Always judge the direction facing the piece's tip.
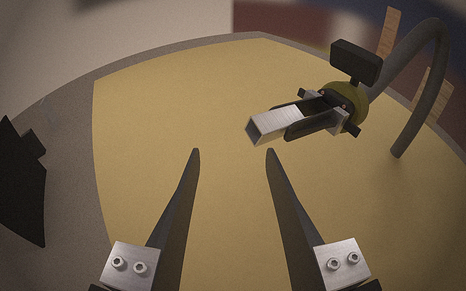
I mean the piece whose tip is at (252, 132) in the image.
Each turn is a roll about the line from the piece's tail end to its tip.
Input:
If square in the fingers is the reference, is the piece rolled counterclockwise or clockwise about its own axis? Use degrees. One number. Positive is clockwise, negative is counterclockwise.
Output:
18.7
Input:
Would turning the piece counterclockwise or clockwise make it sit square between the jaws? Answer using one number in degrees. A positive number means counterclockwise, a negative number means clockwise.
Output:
18.7
